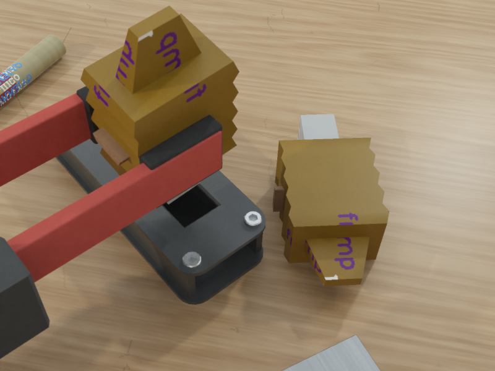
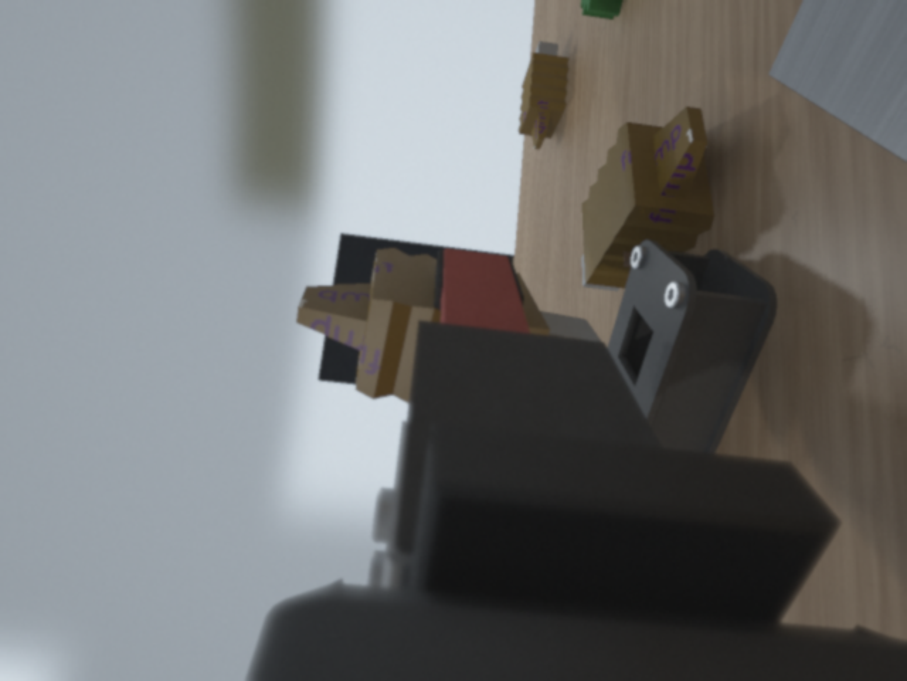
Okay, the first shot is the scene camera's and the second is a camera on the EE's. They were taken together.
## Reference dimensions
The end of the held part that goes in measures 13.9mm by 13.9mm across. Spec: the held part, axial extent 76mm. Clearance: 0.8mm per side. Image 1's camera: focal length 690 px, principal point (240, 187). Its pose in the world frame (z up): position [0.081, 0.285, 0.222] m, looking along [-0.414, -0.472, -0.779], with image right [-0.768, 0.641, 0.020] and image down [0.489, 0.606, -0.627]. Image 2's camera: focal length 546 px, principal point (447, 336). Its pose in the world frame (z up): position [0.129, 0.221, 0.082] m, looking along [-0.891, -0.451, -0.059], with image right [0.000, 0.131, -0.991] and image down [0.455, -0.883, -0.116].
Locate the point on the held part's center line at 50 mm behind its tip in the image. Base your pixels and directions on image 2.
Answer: (405, 321)
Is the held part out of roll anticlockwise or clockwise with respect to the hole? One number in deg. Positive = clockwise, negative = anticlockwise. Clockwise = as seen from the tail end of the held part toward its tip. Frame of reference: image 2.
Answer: 0
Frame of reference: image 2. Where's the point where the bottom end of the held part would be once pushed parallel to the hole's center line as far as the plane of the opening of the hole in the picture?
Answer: (638, 359)
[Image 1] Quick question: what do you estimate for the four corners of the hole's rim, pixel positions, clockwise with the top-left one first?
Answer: (158, 199), (192, 179), (218, 204), (184, 226)
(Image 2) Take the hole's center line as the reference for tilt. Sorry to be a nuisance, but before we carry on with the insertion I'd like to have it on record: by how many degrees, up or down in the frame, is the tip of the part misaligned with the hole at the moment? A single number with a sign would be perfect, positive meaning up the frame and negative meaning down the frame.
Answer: -3°
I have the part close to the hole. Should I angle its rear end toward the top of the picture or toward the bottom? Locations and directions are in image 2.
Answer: Bottom
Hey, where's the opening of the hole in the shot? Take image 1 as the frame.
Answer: (188, 202)
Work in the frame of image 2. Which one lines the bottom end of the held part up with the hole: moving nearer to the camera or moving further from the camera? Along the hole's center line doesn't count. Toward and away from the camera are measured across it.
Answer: further
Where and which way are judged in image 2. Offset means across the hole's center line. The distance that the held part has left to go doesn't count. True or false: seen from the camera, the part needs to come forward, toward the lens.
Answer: False
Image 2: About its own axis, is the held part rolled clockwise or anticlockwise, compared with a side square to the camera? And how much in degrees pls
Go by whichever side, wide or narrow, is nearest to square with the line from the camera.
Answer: clockwise, 25°
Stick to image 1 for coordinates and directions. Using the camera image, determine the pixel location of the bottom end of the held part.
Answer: (172, 181)
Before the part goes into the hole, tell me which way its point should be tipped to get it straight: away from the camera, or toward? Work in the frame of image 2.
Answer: Toward
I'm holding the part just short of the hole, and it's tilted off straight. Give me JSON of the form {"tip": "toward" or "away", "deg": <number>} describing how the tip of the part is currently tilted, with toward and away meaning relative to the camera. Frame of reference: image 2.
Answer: {"tip": "away", "deg": 6}
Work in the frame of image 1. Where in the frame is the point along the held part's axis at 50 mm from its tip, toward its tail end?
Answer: (161, 88)
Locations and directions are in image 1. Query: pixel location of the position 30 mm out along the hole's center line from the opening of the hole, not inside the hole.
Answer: (185, 147)
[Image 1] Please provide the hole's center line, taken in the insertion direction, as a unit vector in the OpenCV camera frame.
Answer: [-0.02, 0.63, 0.78]
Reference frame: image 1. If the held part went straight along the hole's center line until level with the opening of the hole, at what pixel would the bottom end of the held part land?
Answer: (174, 206)
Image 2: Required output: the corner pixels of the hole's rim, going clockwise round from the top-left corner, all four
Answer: (633, 308), (652, 333), (634, 383), (619, 355)
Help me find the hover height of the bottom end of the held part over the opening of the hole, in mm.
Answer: 14 mm
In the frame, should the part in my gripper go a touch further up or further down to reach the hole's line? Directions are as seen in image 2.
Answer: up
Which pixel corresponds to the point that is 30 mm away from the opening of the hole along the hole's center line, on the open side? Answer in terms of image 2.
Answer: (528, 332)
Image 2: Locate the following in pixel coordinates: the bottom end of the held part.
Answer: (586, 353)
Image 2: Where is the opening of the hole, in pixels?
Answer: (634, 345)
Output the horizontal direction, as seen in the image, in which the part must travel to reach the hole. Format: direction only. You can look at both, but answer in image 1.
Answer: right
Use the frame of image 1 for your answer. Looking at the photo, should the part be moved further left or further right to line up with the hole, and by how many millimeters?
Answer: Further right, 5 mm
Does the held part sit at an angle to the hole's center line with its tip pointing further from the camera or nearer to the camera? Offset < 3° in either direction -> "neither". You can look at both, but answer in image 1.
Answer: further
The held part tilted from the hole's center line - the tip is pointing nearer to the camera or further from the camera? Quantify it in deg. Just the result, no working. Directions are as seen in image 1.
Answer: further, 7°
